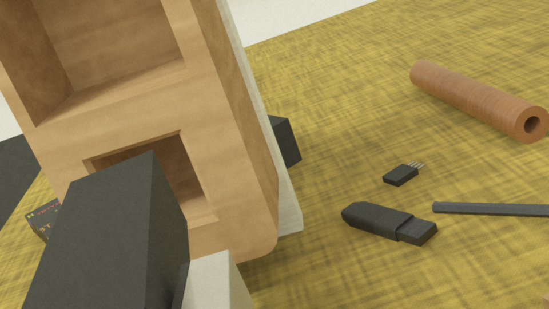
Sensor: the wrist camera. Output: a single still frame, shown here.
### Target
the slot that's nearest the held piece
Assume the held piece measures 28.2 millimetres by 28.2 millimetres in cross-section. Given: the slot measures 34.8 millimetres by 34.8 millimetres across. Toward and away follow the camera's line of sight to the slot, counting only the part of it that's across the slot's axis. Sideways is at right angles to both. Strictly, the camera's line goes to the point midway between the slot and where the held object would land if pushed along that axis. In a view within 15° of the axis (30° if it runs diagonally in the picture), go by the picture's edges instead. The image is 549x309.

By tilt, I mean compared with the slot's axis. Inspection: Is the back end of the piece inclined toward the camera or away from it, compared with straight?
The back end is inclined 8.0° toward the camera.
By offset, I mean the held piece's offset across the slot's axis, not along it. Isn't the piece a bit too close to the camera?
Yes
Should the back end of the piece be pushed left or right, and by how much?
Left, 7.9°
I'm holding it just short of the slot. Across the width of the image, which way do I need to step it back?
To the right.
